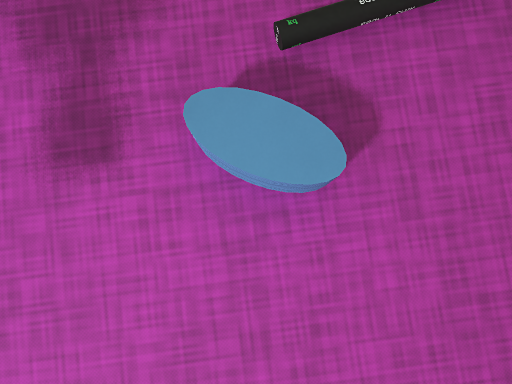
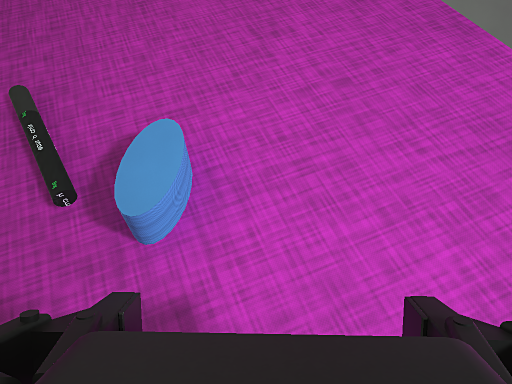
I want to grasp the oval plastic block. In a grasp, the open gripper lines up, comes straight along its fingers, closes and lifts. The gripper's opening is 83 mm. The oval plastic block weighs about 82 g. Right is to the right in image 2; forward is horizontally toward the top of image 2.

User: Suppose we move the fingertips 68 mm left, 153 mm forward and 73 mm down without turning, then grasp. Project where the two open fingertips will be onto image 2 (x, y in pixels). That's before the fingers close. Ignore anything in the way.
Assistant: (113, 141) and (228, 141)

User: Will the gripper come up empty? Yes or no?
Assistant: No

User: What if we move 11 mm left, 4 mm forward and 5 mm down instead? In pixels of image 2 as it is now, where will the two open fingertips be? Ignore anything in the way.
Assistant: (117, 315) and (363, 319)

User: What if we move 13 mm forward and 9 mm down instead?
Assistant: (155, 294) and (386, 297)

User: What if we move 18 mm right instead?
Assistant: (196, 320) and (458, 325)

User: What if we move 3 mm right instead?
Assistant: (152, 320) and (412, 325)

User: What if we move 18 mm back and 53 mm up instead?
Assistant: (48, 325) and (508, 334)

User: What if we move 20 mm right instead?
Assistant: (204, 320) and (467, 324)
